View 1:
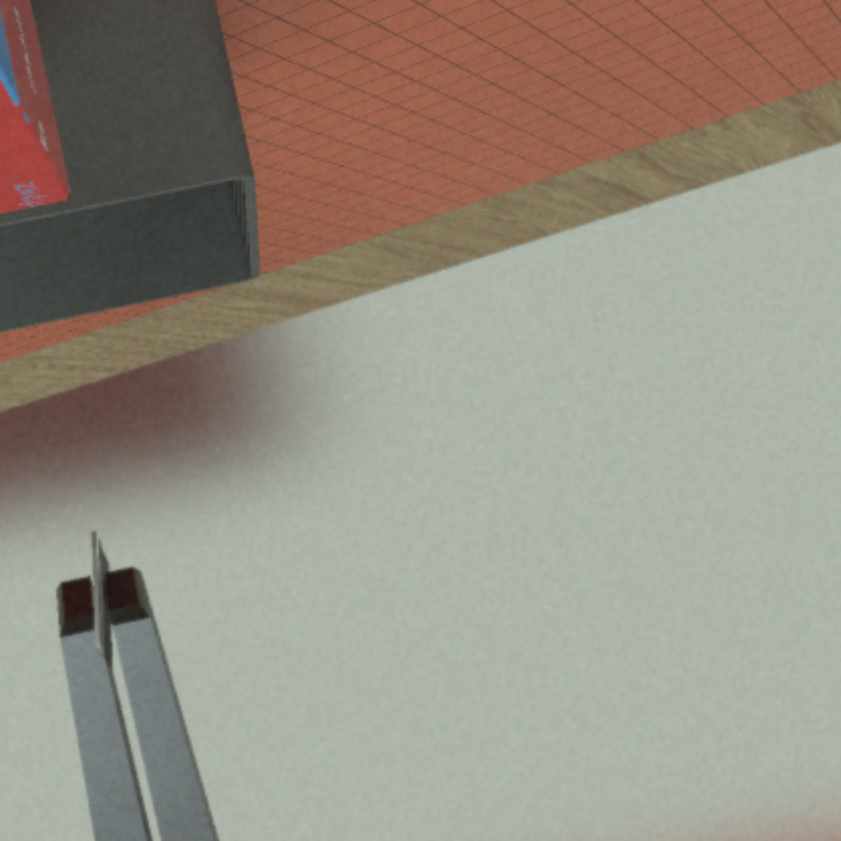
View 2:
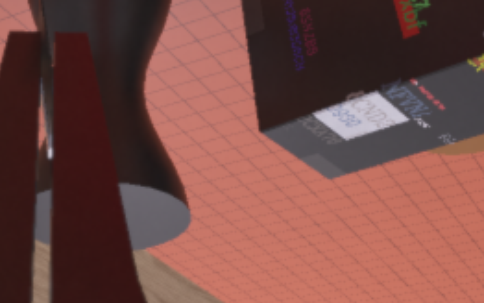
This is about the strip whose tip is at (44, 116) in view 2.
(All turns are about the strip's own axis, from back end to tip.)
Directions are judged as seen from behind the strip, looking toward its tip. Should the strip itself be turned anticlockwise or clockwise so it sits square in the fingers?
clockwise

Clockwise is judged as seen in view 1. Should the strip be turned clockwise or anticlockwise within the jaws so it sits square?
anticlockwise

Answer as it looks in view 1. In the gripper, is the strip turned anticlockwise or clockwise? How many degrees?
9 degrees clockwise
